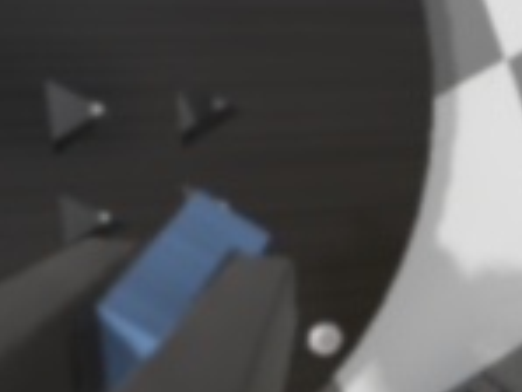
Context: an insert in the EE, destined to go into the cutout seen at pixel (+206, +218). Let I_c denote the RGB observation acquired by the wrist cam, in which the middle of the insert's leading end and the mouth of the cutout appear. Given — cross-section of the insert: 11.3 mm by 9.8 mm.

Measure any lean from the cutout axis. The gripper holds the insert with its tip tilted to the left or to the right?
The tip is tilted to the right.

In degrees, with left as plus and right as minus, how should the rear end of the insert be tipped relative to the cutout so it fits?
-32.4°

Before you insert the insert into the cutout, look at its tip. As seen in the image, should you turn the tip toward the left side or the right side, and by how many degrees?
The left side, 32.4 degrees

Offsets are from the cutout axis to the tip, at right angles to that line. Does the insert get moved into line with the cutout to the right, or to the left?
right

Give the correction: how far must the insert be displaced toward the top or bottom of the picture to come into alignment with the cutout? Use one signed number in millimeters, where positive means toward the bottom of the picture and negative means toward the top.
+10.6 mm

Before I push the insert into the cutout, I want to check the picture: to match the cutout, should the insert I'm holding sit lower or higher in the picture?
lower

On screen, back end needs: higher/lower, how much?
Higher, 2.0°
